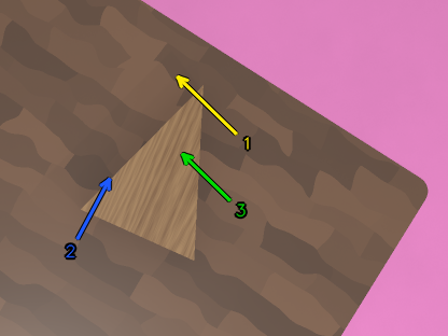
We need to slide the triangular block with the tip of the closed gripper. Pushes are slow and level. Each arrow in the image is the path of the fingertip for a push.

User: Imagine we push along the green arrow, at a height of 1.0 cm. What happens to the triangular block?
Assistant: It slides, and turns counterclockwise by about 25° (seen from above).
